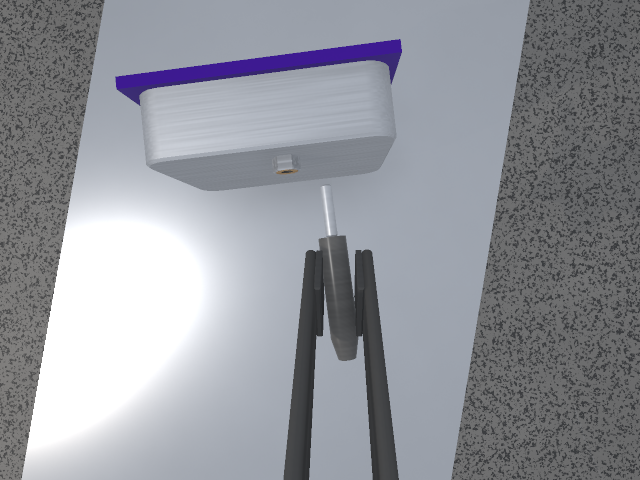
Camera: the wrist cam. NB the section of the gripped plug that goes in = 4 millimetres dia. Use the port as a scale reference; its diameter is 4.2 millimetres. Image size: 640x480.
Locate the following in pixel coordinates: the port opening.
(287, 171)
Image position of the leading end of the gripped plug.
(325, 184)
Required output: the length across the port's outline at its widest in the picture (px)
12 px
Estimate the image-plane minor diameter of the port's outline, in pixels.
2 px
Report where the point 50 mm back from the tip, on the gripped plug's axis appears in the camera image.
(344, 331)
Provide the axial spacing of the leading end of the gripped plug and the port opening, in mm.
7.7 mm
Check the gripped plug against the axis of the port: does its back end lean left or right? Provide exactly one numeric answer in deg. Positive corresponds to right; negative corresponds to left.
1
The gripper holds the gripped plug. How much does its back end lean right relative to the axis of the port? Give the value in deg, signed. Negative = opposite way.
1
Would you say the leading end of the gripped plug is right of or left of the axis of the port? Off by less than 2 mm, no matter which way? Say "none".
right
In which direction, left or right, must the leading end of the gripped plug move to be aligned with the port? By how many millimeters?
left, 12.9 mm
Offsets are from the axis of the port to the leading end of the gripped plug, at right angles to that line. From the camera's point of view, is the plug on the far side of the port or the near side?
The near side
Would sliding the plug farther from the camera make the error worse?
No
